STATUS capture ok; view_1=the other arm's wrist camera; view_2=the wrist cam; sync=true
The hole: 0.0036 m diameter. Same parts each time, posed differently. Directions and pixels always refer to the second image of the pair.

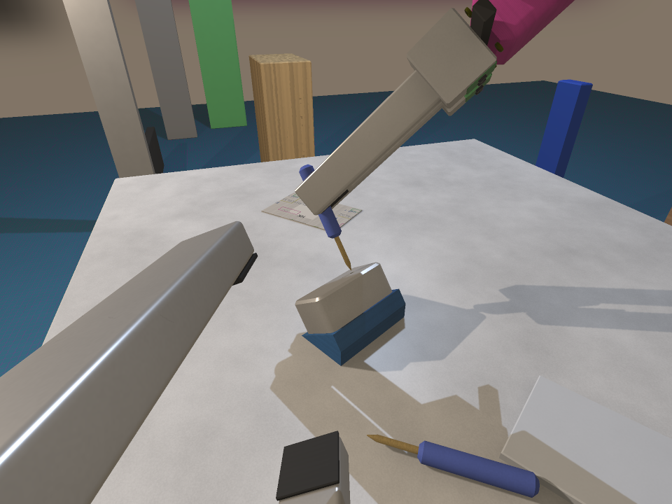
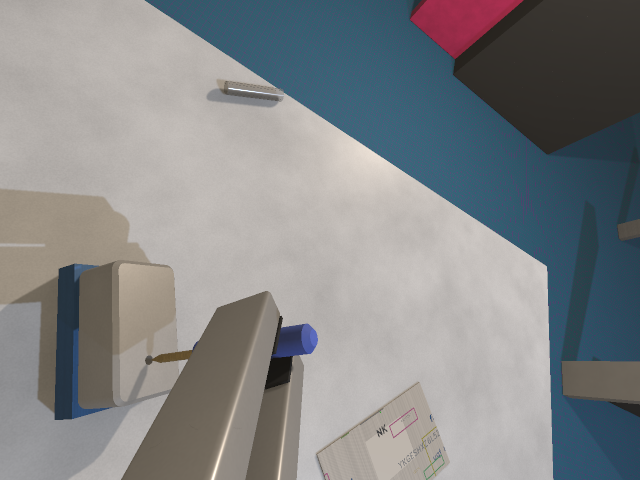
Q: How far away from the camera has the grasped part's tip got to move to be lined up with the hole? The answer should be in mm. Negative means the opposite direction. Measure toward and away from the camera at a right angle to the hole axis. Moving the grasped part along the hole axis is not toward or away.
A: 0.0
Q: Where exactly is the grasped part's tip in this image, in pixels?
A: (152,359)
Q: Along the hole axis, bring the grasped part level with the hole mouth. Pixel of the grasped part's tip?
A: (149,360)

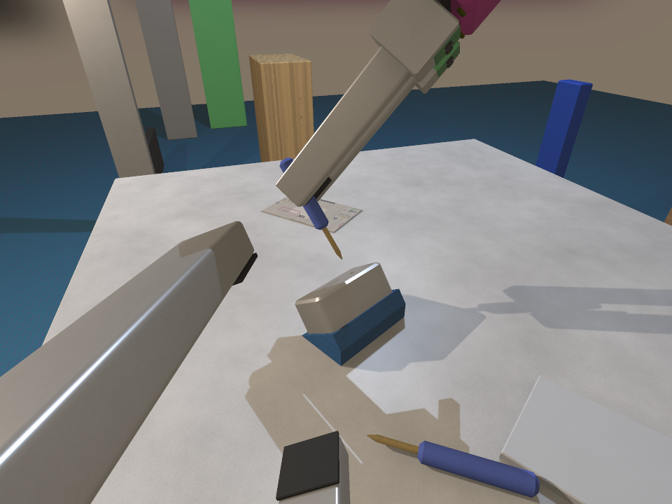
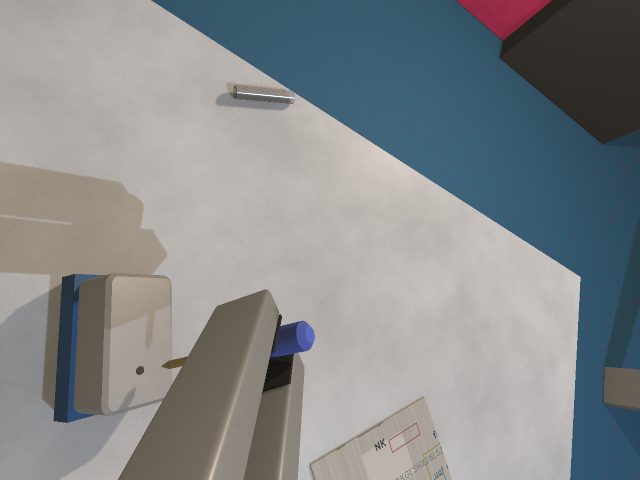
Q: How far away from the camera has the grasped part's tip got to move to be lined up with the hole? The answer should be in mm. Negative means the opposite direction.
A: -2.4
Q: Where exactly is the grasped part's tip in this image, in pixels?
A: (161,366)
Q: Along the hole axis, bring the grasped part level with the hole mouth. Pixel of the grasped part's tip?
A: (145,366)
